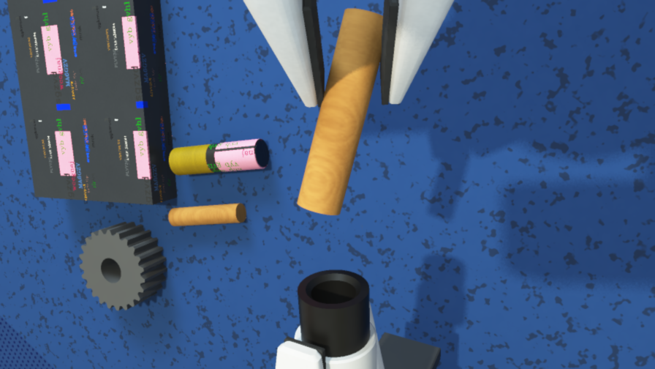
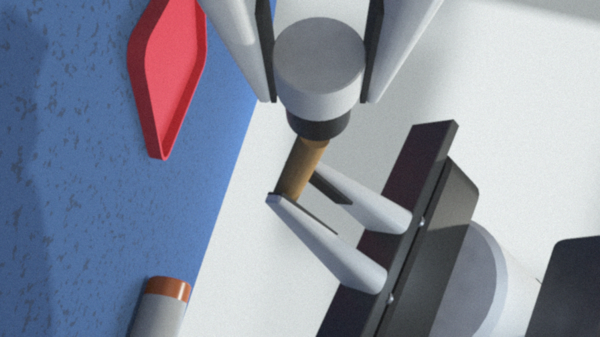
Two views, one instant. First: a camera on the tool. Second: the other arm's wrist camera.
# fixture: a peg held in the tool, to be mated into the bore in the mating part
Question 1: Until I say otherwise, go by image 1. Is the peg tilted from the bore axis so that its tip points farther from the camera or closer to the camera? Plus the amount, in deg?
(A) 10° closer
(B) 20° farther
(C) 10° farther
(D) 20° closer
A
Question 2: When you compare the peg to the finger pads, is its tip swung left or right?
left
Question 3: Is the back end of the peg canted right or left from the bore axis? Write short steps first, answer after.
Tip at (318, 208)
30 mm back along its center line: (353, 73)
If it were straight, that would be at (311, 68)
The difference has a component of 42.7 px right
At about 4.86 px/mm, that's 42.7 / 4.86 = 8.8 mm
Its back end leans asin(8.8 / 30) = 17° that way, so its tip points left
Final answer: right
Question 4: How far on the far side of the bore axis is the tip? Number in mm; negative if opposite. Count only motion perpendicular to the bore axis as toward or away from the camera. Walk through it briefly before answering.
Image 1: tip at (318, 208), bore at (333, 287)
Image 2: tip at (314, 135), bore at (318, 112)
Let g be the gap along the axis, d the offset away from image 1's camera, and s the offset to the right in image 1
s ≈ -2.4 mm
In image 1 it looks 17.4 mm out along the axis: 0.85 g + 0.53 d + 0.01 s = 17.4
In image 2 it looks -0.9 mm across the axis (right is positive): -0.87 d - 0.5 s = -0.9
Solving: g = 19.0 mm, d = 2.4 mm
Final answer: 2.4
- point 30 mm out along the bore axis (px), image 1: (327, 162)
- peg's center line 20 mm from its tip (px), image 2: (298, 169)
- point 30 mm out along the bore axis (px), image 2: (317, 159)
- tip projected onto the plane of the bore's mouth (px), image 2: (314, 101)
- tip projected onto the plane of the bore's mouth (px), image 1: (322, 282)
